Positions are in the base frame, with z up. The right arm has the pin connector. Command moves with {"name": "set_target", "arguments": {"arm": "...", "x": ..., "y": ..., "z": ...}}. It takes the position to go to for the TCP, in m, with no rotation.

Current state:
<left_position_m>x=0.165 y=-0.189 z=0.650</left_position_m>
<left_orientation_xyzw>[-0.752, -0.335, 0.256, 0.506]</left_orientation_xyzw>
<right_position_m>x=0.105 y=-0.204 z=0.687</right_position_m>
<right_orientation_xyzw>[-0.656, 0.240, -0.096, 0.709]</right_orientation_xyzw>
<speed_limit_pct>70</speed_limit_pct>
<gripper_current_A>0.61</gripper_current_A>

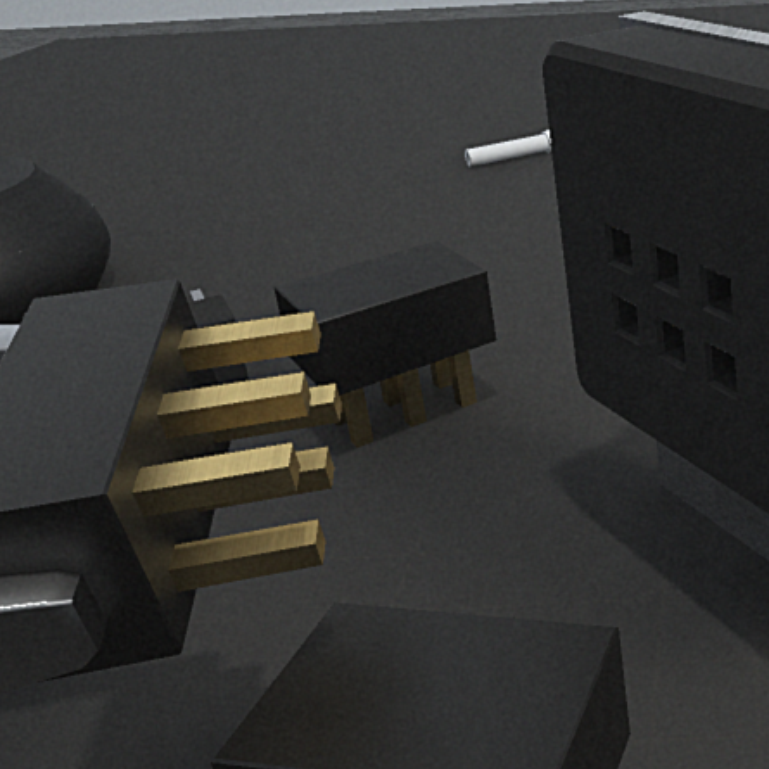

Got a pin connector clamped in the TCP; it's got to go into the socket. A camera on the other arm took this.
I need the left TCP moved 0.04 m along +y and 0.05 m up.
{"name": "set_target", "arguments": {"arm": "left", "x": 0.165, "y": -0.149, "z": 0.700}}
